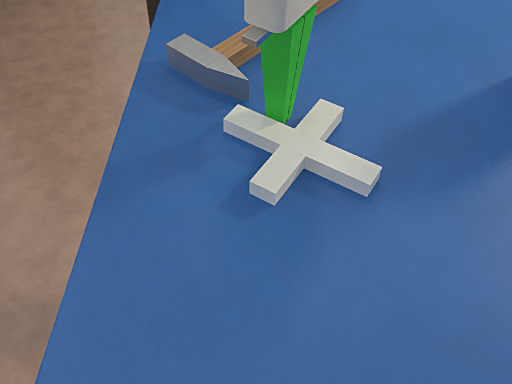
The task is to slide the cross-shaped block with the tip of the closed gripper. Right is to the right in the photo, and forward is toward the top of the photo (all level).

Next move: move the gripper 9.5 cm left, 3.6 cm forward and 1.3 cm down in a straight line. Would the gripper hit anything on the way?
Yes
